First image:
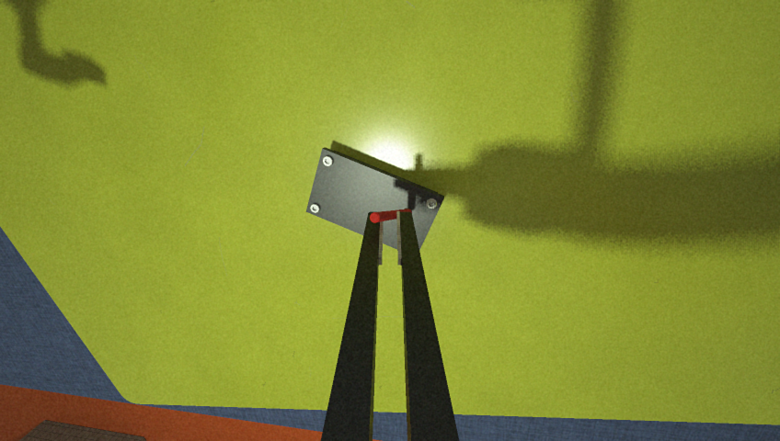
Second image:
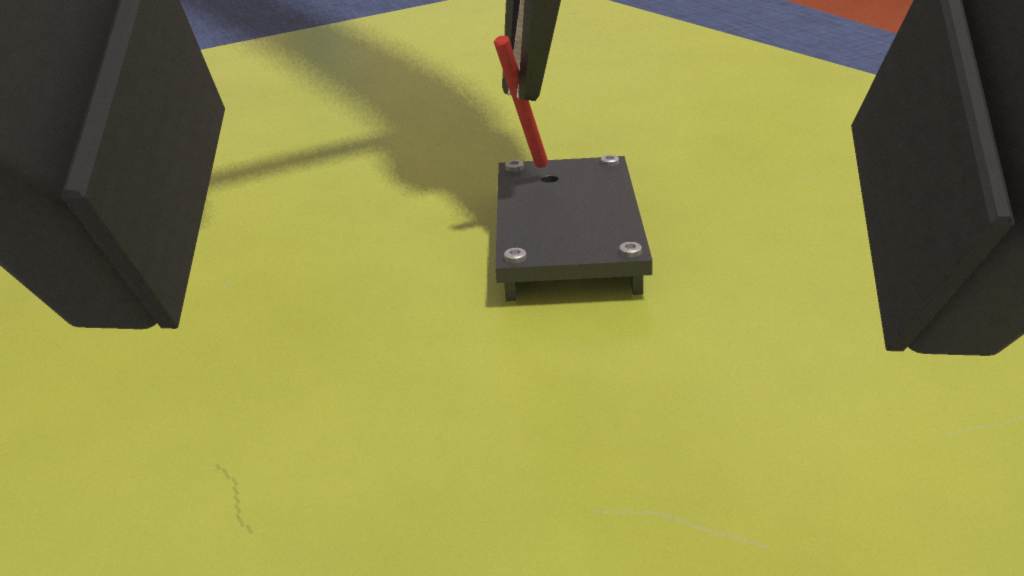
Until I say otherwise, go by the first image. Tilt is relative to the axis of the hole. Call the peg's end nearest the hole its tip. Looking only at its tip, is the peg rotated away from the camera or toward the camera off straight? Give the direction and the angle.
Away from the camera, 13.9°
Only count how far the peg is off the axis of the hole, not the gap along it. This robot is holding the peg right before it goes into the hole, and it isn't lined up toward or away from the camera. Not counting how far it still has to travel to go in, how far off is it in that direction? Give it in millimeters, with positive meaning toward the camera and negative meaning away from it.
+2.3 mm
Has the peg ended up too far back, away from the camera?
No
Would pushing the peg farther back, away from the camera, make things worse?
No
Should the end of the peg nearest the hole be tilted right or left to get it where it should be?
left
